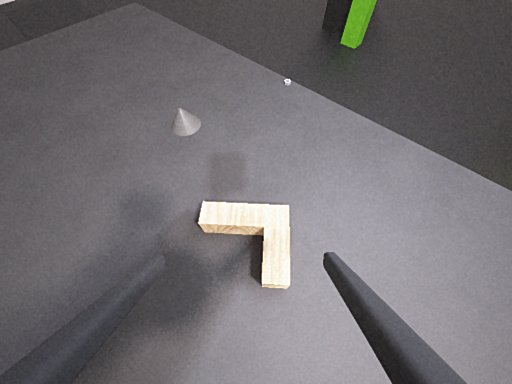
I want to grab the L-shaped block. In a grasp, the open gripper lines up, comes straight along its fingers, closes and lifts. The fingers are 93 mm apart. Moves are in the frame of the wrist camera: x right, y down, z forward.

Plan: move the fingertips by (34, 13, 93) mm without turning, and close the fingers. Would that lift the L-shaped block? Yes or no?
Yes

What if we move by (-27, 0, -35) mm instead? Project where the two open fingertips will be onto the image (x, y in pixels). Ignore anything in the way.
(64, 290) and (284, 287)

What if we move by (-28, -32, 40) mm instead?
(151, 204) and (270, 201)
